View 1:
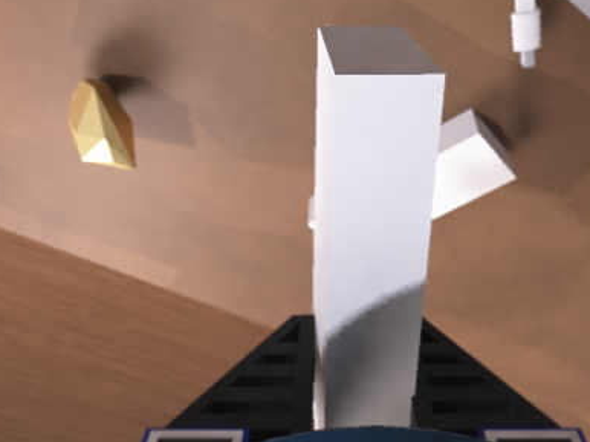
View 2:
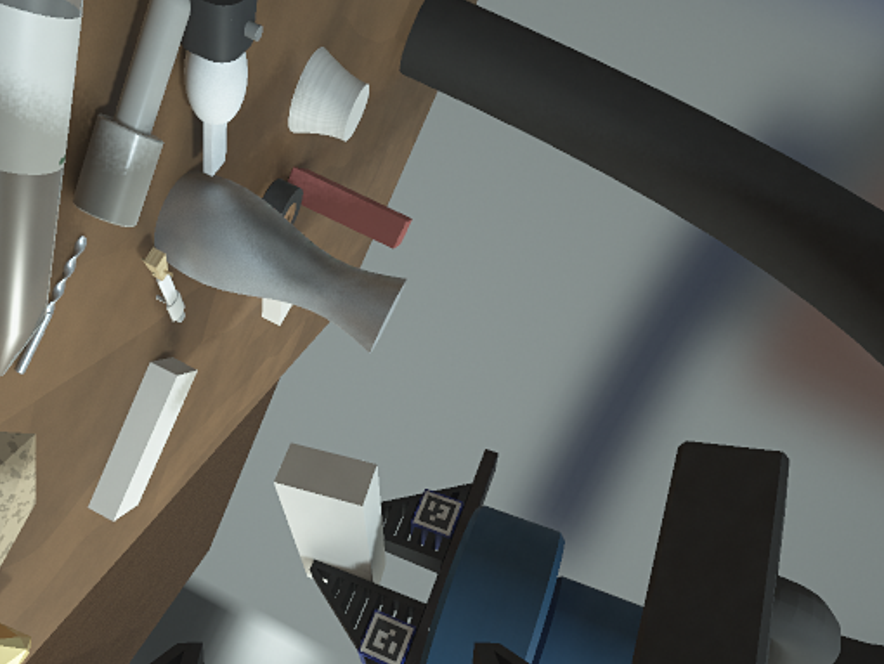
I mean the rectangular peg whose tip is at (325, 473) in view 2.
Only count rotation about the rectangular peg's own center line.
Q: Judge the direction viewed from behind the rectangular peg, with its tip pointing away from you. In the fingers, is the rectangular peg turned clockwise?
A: yes

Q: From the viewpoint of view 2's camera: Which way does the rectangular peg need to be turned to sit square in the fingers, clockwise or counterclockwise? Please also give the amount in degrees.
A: clockwise, 6°

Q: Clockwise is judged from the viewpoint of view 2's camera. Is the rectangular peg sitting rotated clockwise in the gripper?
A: no
